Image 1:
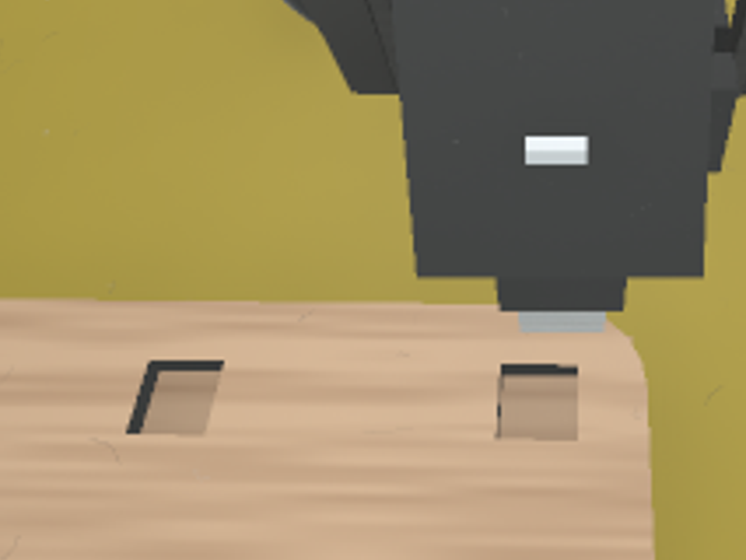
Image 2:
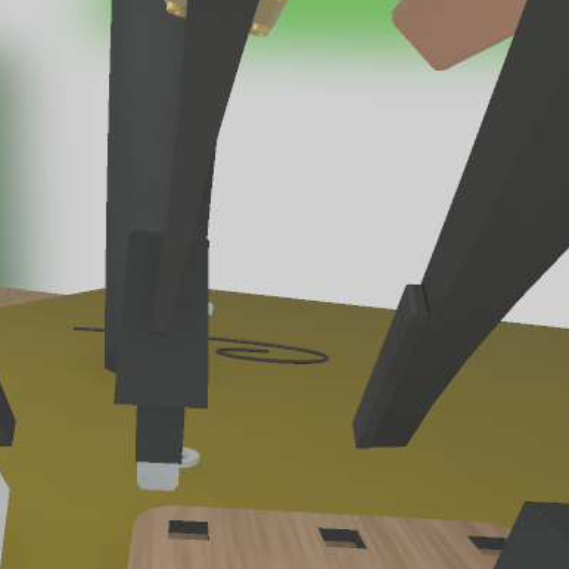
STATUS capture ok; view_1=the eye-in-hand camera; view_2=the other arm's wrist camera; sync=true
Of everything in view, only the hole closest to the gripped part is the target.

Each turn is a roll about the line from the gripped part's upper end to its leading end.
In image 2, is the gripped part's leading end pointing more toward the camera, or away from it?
away
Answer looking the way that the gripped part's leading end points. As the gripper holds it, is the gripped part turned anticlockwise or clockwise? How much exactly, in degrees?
1 degree anticlockwise
